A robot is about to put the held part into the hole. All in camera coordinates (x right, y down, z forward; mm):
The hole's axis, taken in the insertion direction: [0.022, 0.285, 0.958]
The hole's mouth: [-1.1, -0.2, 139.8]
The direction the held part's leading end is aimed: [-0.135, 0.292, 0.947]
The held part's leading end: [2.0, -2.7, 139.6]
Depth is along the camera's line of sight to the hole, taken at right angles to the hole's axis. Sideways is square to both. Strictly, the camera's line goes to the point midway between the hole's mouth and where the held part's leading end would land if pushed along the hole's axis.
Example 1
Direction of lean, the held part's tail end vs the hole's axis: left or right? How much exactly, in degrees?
9° right

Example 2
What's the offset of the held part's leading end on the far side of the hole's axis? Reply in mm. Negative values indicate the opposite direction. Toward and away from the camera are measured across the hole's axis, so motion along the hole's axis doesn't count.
2.1

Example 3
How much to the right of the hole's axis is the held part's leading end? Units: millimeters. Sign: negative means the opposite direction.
3.3
